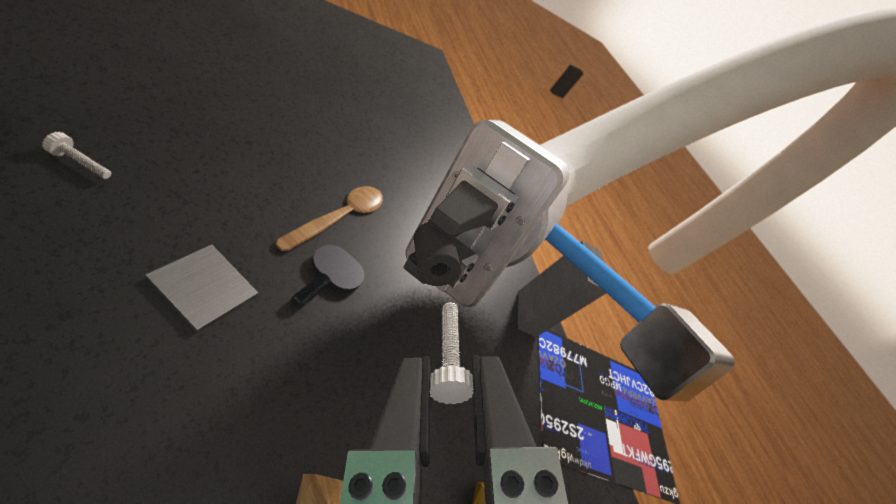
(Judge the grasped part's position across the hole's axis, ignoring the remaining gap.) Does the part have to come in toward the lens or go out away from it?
in

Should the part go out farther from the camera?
No

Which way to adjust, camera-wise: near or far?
Near.

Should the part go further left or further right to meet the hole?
left

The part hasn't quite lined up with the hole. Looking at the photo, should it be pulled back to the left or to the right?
It should be pulled back to the left.

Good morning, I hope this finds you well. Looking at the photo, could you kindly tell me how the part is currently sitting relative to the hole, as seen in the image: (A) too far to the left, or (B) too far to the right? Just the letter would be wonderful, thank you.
B

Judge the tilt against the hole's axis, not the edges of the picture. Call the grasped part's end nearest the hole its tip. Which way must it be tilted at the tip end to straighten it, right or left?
left

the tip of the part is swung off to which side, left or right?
right

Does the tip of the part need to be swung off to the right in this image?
No.
